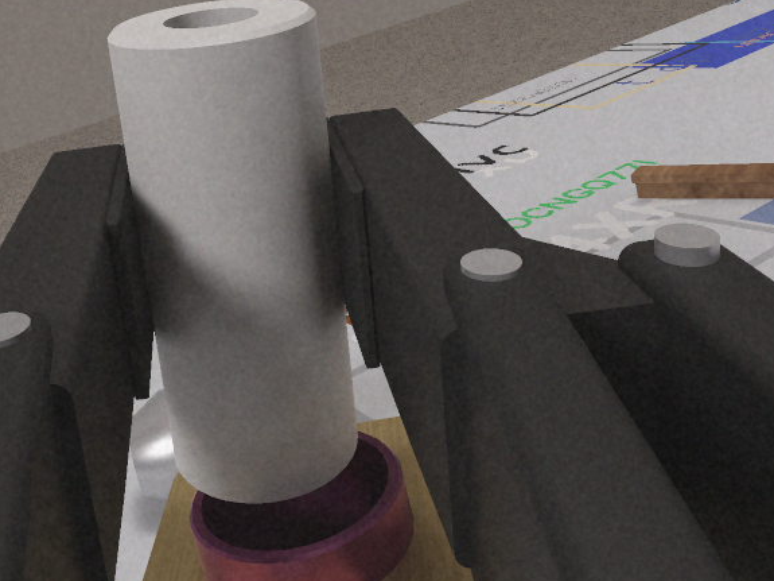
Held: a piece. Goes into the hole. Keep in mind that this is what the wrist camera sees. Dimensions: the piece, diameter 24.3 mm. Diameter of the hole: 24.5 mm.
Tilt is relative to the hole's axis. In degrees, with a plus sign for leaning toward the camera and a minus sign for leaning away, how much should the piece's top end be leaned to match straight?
-7°

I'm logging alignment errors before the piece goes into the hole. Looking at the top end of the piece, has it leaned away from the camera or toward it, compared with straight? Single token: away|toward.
toward

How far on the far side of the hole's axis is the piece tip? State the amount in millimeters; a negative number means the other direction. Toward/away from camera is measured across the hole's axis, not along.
4.6

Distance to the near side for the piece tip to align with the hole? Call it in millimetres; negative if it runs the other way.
4.6

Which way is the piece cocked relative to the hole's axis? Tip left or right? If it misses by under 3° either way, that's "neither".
Left

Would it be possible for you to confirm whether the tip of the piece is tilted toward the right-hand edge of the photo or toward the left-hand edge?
It is tilted toward the left-hand edge.
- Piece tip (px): (265,440)
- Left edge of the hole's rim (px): (201,512)
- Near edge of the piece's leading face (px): (279,501)
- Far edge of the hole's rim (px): (280,438)
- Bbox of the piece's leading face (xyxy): [174, 387, 357, 503]
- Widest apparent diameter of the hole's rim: 192 px
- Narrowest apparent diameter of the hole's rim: 109 px
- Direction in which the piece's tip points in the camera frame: [0.12, 0.96, 0.27]
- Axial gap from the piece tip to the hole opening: 4.6 mm
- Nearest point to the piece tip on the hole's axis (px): (285,453)
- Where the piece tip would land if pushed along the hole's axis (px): (273,471)
